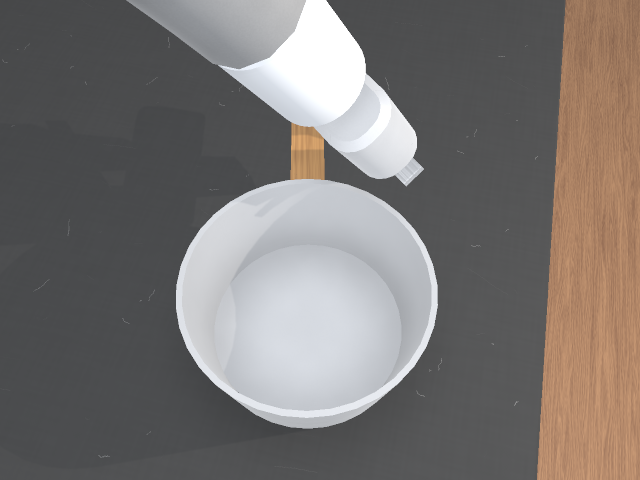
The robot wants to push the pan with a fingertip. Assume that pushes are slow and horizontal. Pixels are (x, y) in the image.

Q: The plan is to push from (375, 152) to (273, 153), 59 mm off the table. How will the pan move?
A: It slides, and turns counterclockwise by about 25° (seen from above).
